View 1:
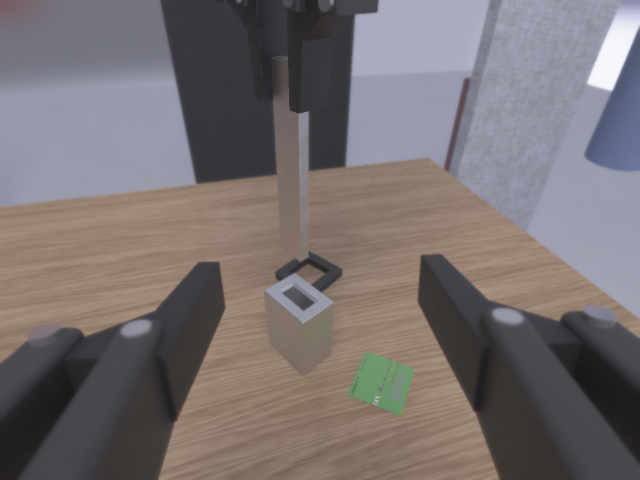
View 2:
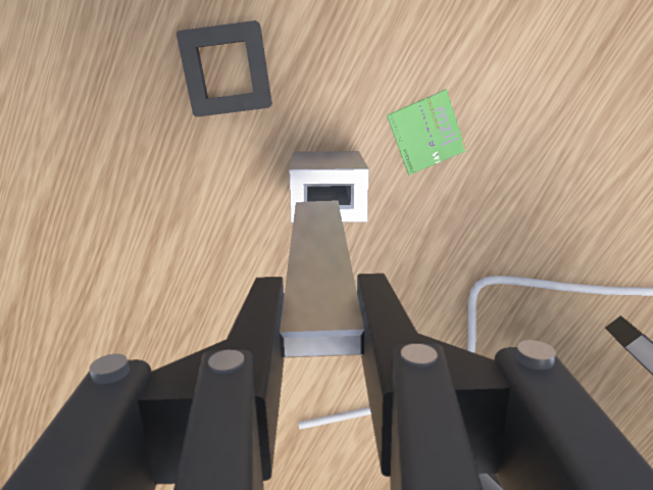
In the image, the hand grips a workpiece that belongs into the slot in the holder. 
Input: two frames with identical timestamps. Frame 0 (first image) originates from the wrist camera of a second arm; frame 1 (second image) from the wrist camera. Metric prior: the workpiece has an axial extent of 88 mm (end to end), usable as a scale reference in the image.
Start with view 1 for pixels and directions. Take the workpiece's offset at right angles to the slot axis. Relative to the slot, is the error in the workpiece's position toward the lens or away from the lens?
Away from the lens
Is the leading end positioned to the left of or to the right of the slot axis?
Left
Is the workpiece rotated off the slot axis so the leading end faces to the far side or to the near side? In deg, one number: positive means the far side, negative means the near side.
0
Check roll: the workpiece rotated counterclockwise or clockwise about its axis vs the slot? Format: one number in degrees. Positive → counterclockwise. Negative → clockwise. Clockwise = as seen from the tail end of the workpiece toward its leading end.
+1
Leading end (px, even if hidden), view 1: (294,253)
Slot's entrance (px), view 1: (298,295)
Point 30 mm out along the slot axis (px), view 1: (297,249)
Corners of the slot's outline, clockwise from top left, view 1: (281,290), (293,284), (315,301), (303,308)
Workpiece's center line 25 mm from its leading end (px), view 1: (293,210)
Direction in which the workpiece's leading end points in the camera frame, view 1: [-0.02, 0.81, 0.59]
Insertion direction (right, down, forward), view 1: [-0.02, 0.81, 0.58]
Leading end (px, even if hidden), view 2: (317,208)
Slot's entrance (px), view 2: (329,196)
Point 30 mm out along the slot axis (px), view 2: (331,219)
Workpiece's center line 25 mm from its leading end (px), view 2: (318,231)
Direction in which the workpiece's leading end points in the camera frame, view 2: [-0.02, -0.36, 0.93]
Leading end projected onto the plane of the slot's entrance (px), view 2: (316,191)
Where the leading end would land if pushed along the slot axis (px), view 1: (295,289)
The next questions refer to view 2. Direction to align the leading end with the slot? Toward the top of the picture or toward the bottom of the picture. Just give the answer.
Down
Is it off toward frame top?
Yes
